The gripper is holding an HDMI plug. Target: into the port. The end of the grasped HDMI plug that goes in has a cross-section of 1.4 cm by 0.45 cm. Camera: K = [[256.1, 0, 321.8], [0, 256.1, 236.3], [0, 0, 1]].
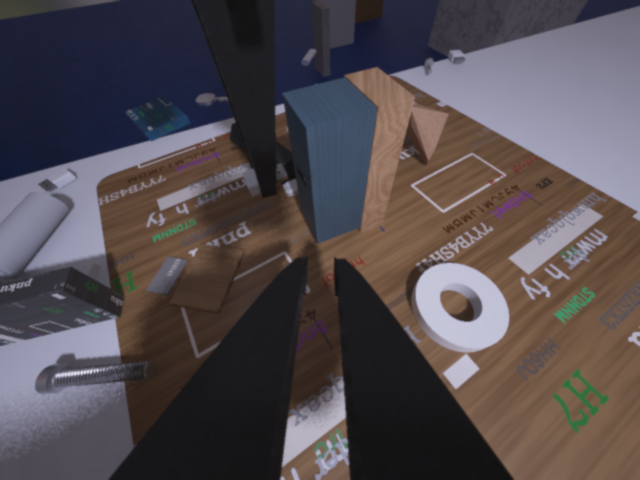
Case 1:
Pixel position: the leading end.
[284, 169]

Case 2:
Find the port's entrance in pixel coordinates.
[301, 175]

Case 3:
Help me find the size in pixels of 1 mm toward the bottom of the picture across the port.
1.6

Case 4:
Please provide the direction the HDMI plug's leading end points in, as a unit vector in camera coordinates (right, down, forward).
[0.91, -0.40, 0.12]

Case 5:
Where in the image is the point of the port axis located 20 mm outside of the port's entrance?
[271, 185]

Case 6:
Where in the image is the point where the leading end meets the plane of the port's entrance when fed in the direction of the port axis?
[296, 166]

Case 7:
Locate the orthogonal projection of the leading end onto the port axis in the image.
[289, 179]

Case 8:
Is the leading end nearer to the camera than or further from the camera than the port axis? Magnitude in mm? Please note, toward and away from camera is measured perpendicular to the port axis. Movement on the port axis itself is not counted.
Unclear from this view: probably between 1.0 mm further and 15.0 mm further. A closer look or another angle would help.

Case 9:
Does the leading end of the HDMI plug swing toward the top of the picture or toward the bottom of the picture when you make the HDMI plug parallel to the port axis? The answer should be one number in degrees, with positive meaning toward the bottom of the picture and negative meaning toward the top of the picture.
4

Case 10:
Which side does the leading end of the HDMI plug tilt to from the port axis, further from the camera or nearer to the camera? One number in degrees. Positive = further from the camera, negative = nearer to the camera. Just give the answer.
-3

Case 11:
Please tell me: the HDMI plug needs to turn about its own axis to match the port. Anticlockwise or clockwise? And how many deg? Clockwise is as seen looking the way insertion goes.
1 degree clockwise

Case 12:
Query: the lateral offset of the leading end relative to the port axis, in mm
10.1
